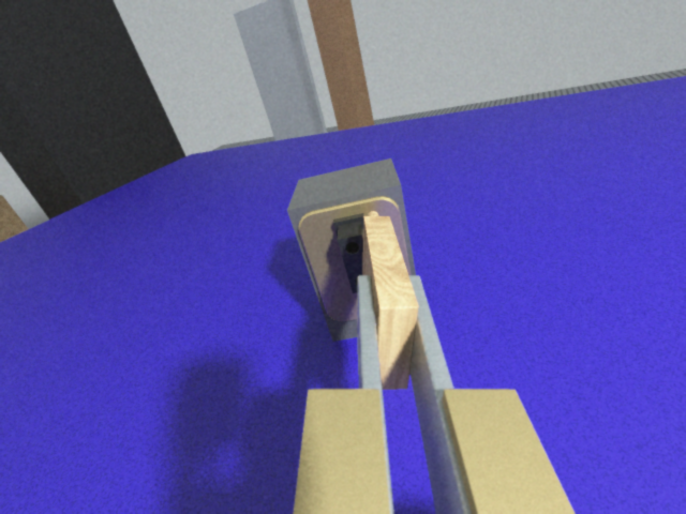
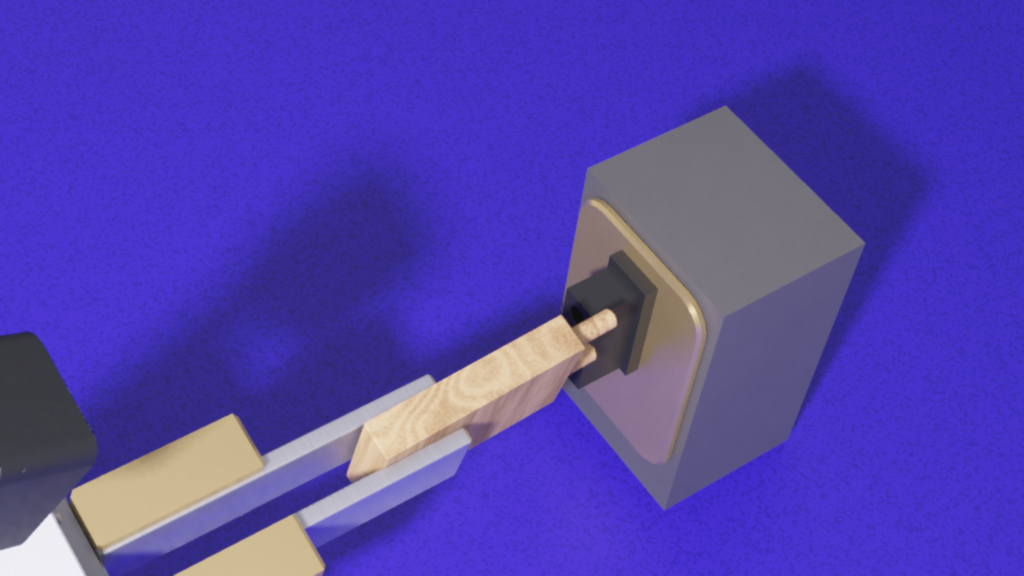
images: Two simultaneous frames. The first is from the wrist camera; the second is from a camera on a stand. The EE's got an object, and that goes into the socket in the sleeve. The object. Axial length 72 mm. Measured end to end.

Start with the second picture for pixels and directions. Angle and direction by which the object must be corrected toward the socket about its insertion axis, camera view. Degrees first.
13° counterclockwise
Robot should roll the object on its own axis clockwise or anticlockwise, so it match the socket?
anticlockwise
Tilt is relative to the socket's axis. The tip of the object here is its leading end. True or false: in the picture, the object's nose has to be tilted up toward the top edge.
False
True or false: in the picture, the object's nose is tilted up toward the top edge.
True
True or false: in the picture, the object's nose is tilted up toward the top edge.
True
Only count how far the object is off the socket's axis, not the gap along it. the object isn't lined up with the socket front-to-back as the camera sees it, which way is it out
forward, toward the camera
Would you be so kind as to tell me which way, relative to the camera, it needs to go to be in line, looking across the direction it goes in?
Away from the camera
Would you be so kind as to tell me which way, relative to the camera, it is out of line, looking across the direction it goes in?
Toward the camera
